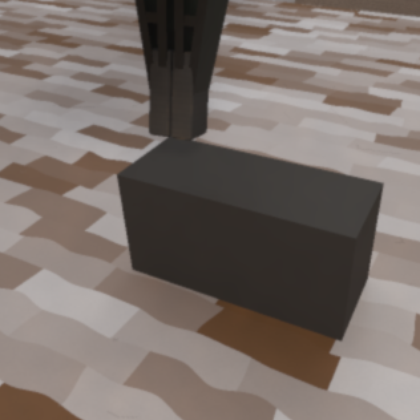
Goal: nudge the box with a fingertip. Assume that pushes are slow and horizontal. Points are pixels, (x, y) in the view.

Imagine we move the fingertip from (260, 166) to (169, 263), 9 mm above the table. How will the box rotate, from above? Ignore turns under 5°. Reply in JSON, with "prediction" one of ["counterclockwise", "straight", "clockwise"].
{"prediction": "counterclockwise"}
